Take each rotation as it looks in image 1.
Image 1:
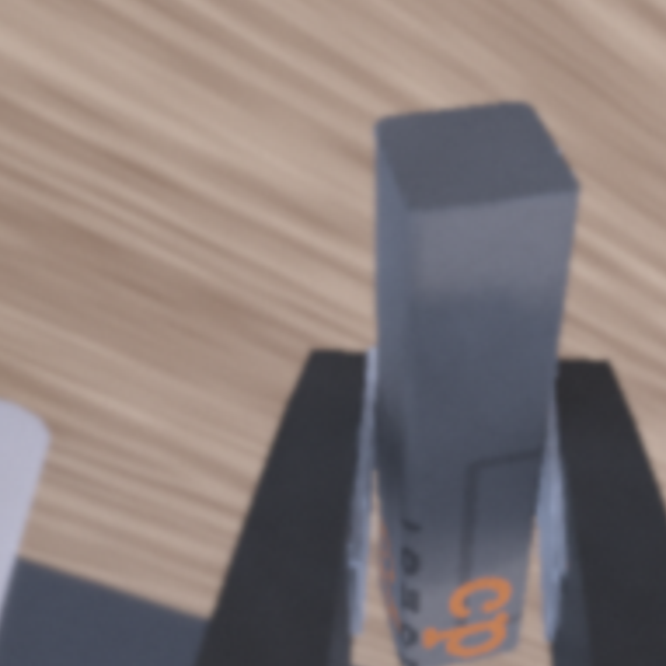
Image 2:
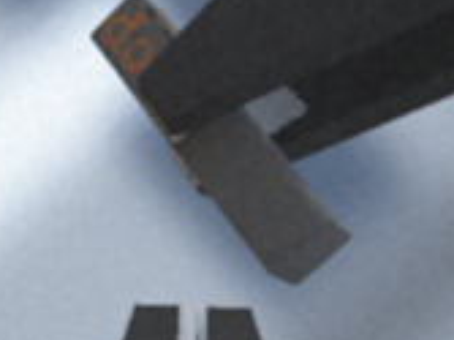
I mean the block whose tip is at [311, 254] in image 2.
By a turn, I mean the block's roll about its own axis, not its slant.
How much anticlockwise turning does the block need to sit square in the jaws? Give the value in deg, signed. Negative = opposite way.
-16

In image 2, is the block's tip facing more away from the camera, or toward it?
Toward

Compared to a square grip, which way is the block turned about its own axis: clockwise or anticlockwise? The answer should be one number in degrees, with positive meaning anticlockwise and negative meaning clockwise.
16
